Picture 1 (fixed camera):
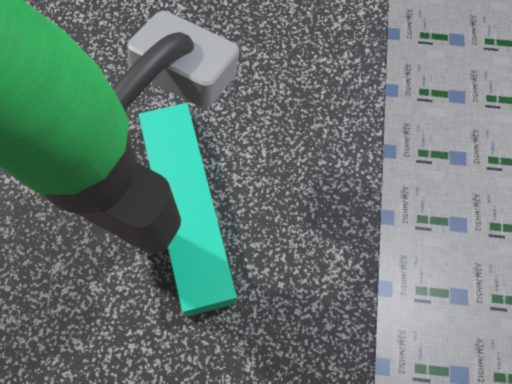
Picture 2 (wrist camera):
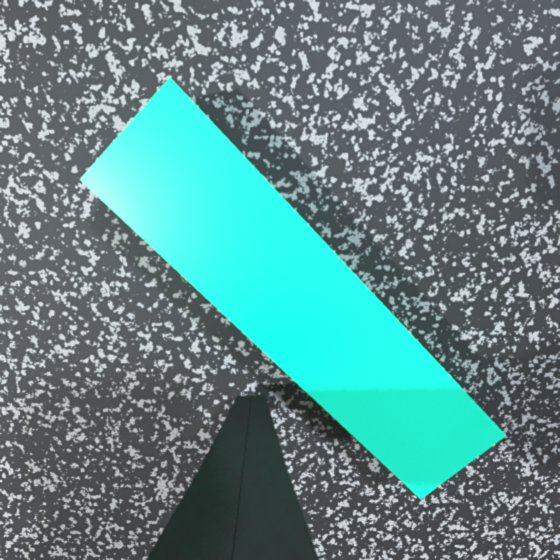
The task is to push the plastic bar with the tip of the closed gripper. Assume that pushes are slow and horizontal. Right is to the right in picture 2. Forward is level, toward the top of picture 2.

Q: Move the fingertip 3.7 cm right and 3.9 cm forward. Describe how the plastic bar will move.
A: It slides, and turns counterclockwise by about 25° (seen from above).
